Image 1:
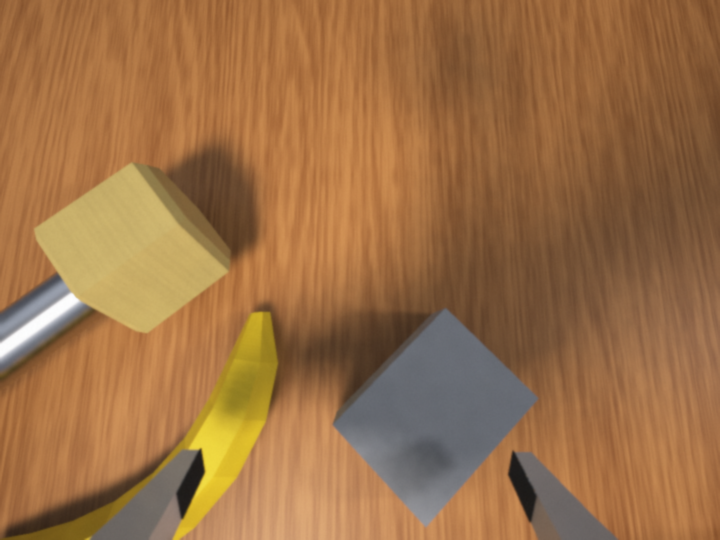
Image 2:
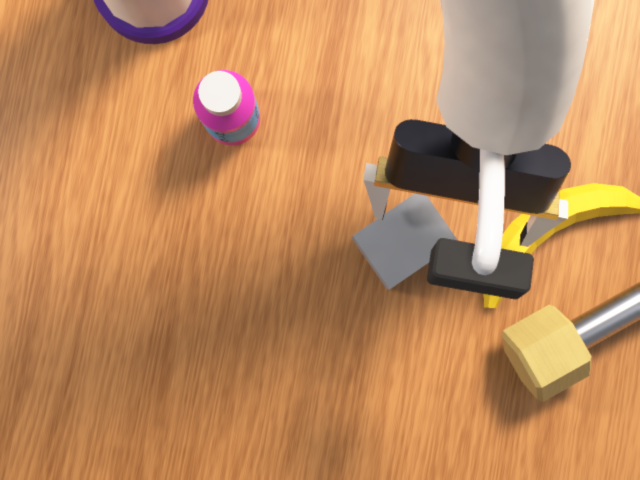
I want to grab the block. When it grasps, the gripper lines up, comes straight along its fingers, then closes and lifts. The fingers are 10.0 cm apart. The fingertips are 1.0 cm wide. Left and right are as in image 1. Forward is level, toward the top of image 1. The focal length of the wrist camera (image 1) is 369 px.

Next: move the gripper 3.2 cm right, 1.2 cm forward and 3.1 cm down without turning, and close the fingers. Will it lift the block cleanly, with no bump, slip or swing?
Yes
